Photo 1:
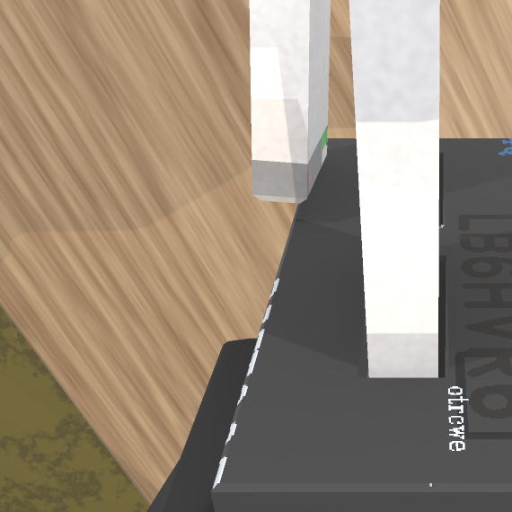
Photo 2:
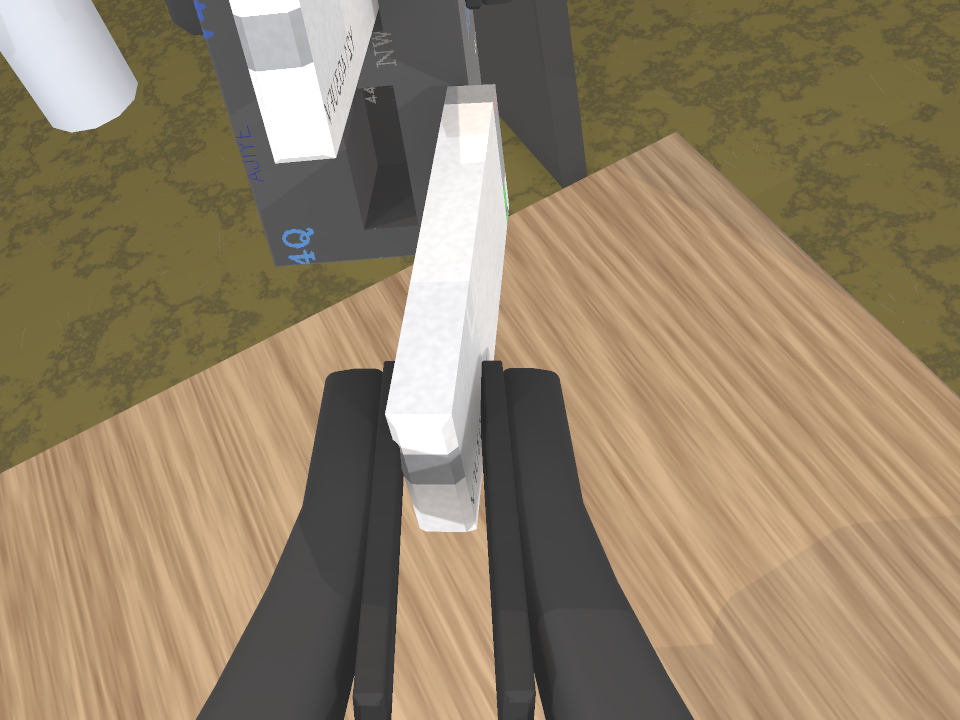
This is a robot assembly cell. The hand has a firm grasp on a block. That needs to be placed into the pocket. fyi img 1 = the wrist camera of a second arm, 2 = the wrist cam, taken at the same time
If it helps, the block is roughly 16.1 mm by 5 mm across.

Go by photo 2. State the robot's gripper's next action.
Tilt the block's tail end 2° to the right and 9° toward the viewer, pivoting on its tip. Move the block 0.0111 m to the left and 0.0046 m away from the viewer. Then push it straight in.
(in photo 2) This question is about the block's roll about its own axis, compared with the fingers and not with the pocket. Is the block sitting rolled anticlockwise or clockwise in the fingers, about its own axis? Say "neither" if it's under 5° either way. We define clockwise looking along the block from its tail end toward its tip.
anticlockwise
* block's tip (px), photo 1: [292, 179]
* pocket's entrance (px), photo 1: [412, 185]
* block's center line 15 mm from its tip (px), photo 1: [293, 22]
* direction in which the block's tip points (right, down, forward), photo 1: [-0.08, 0.90, 0.44]
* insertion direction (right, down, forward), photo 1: [0.00, 0.83, 0.56]
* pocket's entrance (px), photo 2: [377, 161]
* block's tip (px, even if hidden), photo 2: [480, 145]
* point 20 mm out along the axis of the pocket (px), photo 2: [356, 262]
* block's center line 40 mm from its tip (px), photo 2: [439, 437]
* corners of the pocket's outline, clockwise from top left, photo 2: [332, 91], [393, 85], [418, 225], [364, 229]
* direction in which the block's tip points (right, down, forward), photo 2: [0.08, -0.75, 0.65]
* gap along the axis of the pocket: 0.0013 m
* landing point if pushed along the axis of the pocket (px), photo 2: [480, 139]
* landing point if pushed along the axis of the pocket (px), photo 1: [294, 191]
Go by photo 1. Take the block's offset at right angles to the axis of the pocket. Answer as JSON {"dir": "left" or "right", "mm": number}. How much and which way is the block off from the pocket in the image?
{"dir": "left", "mm": 12.0}
